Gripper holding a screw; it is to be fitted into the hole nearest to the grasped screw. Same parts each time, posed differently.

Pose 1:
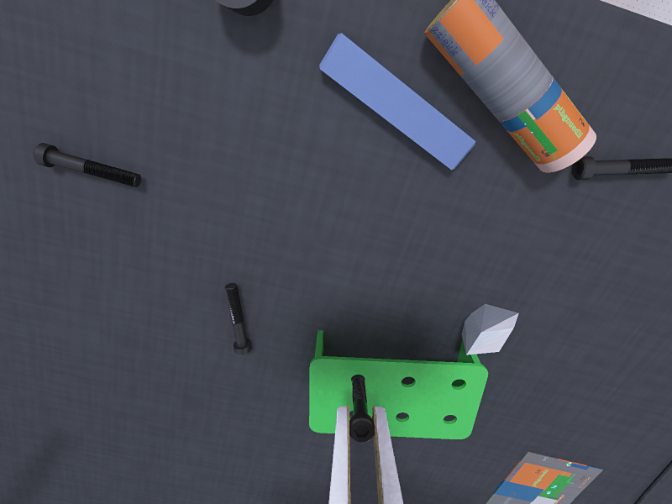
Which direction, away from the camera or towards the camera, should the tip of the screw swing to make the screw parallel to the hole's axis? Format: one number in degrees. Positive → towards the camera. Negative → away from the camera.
22

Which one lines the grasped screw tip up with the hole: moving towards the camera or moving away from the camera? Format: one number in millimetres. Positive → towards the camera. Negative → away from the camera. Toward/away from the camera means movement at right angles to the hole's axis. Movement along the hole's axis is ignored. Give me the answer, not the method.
-2.7
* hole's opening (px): (358, 379)

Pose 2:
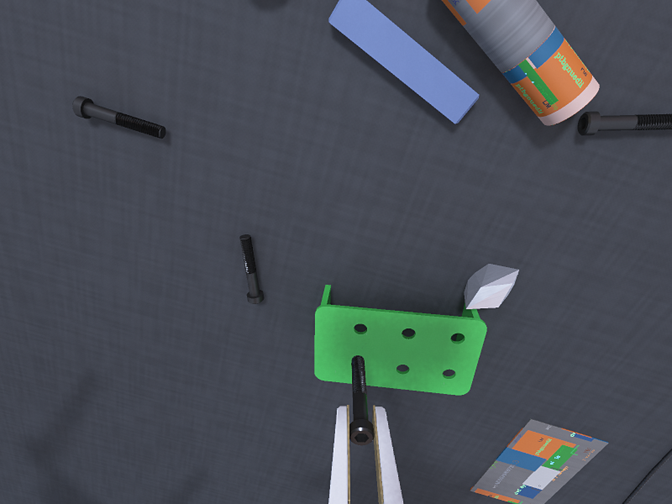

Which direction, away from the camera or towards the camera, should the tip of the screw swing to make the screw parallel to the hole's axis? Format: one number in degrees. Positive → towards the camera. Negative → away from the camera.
1

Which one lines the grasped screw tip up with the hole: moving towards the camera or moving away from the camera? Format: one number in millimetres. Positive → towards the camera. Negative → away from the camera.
1.7
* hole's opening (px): (360, 329)
